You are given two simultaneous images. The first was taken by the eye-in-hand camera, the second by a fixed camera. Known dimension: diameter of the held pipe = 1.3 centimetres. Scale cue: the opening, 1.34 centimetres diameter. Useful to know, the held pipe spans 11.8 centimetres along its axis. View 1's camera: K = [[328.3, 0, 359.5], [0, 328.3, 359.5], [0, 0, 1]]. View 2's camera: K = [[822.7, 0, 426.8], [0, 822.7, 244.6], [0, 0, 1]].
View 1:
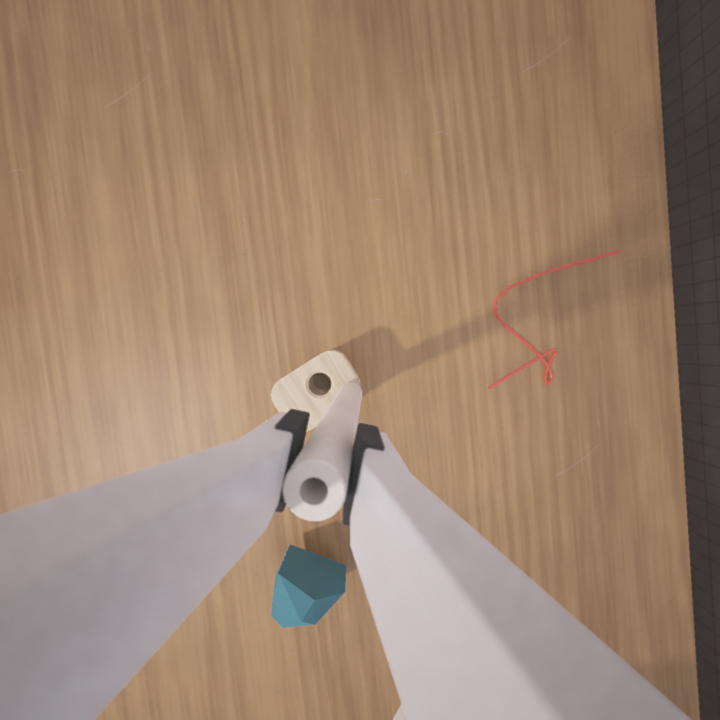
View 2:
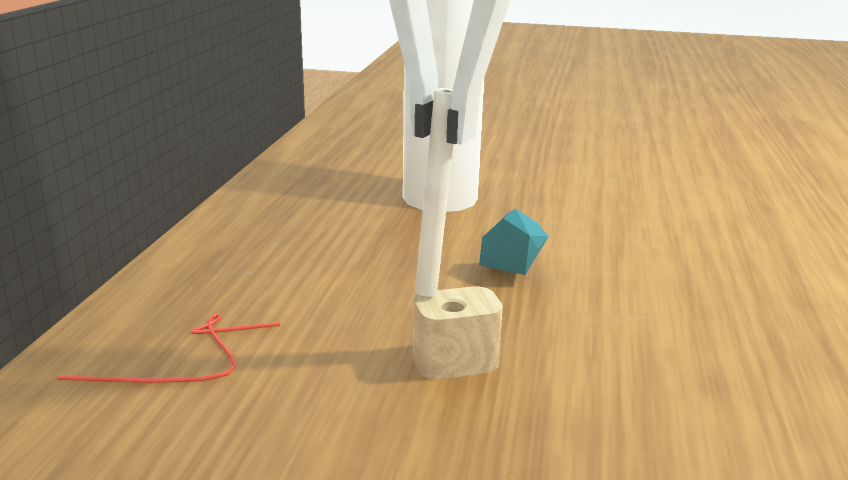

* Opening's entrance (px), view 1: (319, 384)
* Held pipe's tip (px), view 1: (350, 393)
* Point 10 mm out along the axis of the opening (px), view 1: (318, 386)
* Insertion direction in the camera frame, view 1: [-0.03, -0.04, 1.00]
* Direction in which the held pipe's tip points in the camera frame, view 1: [0.03, -0.07, 1.00]
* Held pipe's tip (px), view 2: (425, 291)
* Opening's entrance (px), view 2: (452, 305)
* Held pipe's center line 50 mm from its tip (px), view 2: (434, 211)
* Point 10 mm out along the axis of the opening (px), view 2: (453, 289)
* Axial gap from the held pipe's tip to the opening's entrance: 3.5 mm
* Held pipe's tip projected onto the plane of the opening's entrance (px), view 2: (425, 296)
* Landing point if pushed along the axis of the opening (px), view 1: (350, 392)
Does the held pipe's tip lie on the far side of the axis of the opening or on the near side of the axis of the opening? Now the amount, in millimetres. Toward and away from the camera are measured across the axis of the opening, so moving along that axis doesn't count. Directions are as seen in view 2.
Far side, 9.4 mm
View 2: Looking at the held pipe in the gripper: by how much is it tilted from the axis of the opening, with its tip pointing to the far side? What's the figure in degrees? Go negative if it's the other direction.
0
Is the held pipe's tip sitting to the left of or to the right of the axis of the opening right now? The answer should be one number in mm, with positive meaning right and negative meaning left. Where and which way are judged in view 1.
17.6
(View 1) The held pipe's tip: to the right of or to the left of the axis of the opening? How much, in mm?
Right, 17.6 mm
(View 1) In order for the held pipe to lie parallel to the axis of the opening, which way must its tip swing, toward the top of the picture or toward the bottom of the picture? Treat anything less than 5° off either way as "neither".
neither
